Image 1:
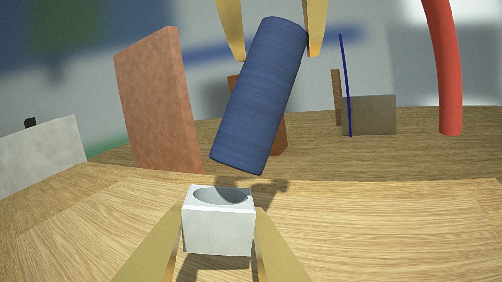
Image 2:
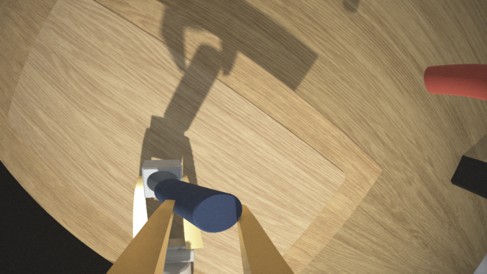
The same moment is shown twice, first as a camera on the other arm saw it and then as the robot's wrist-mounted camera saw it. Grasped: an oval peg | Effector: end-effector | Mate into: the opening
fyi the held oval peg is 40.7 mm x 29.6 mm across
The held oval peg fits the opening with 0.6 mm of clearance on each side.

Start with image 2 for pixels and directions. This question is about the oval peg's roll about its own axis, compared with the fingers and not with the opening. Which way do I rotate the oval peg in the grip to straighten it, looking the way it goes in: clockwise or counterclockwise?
clockwise
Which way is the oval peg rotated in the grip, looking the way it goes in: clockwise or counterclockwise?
counterclockwise
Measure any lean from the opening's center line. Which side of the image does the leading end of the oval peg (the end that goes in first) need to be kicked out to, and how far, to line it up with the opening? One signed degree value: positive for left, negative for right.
-15°
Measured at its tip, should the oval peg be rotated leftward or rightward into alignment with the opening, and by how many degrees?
Rightward, 15°
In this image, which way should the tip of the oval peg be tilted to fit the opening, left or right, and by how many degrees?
Right, 15 degrees
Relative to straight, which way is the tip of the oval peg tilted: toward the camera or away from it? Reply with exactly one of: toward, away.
away
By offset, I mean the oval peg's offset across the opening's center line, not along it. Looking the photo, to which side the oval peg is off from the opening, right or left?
Right
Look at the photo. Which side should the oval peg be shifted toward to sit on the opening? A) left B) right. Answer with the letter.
A
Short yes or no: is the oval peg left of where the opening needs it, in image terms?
No
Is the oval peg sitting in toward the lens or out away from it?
out
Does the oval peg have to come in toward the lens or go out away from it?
in
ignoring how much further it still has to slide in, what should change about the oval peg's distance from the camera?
make it closer
